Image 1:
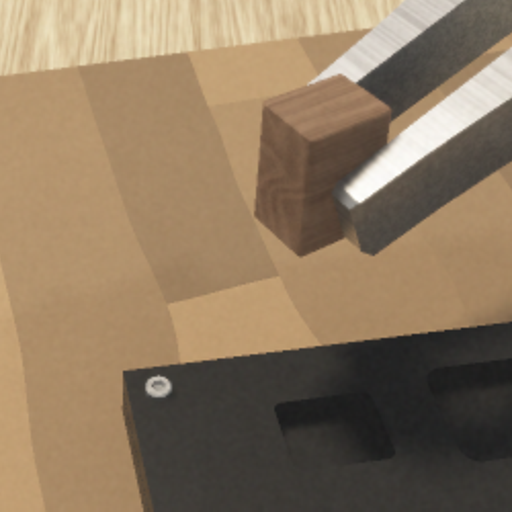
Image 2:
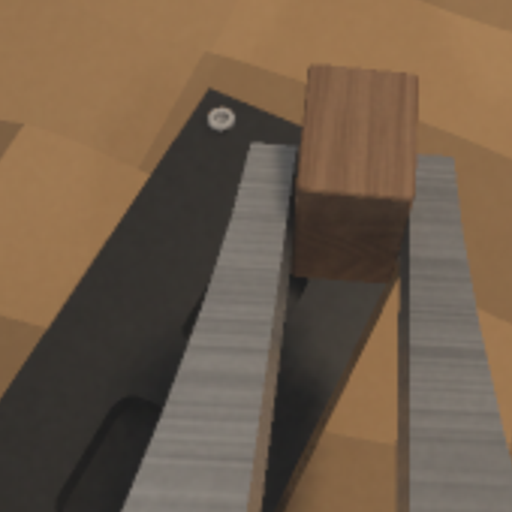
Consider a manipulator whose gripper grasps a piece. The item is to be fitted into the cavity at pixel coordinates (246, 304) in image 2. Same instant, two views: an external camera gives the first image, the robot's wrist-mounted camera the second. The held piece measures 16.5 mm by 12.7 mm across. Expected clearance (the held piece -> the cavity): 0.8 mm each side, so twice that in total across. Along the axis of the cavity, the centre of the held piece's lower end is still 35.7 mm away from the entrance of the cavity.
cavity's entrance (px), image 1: x=333, y=430
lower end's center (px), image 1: x=314, y=220
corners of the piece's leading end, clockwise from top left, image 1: x=251, y=215, x=327, y=184, x=377, y=224, x=299, y=259
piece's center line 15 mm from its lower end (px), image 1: x=322, y=147
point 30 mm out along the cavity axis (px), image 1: x=354, y=308
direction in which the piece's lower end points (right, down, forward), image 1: [0.00, 0.86, 0.51]
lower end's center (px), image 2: x=344, y=222
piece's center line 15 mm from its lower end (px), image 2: x=354, y=165
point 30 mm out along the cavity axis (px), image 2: x=235, y=214
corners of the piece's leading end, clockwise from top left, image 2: x=300, y=162, x=396, y=170, x=391, y=285, x=289, y=277
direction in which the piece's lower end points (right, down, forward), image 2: [-0.14, 0.49, 0.86]
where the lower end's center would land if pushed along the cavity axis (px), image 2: x=338, y=328
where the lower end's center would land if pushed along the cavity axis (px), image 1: x=295, y=365

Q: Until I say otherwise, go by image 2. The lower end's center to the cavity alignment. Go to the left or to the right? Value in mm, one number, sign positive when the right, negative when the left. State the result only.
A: -14.2

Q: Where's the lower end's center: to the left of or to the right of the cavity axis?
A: right

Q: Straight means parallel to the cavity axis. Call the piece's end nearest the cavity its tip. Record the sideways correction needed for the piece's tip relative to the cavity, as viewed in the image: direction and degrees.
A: Right, 3°

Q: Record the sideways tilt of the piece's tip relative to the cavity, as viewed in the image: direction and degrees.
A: Left, 3°

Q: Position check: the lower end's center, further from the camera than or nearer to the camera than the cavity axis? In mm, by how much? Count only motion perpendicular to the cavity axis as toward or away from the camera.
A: 4.9 mm nearer

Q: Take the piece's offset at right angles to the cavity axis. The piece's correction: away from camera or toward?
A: Away from the camera.

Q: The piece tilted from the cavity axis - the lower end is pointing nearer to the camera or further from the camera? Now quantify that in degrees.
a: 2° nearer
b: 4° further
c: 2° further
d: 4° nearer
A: c

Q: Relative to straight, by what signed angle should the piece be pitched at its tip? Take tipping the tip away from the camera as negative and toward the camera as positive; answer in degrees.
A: +2°

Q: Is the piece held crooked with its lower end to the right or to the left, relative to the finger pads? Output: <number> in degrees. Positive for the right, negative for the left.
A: -3

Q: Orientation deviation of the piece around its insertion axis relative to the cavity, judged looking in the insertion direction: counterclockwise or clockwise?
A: counterclockwise

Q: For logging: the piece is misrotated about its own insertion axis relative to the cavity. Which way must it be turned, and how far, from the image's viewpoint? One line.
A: clockwise 22 degrees
